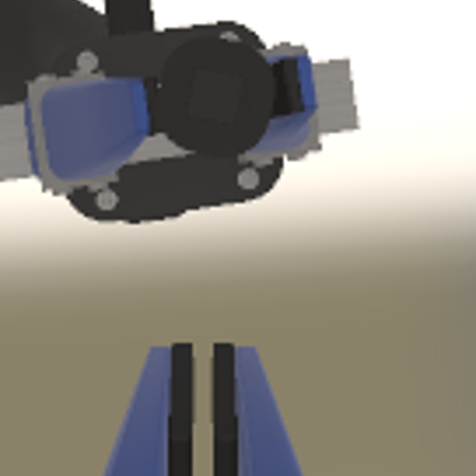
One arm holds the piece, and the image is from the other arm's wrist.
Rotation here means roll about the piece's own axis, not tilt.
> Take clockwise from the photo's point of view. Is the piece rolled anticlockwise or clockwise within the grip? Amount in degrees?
Clockwise, 19 degrees
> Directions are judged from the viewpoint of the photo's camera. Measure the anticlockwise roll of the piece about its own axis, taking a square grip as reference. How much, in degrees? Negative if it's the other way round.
-19
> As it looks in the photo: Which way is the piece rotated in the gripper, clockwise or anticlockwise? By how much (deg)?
Clockwise, 19 degrees
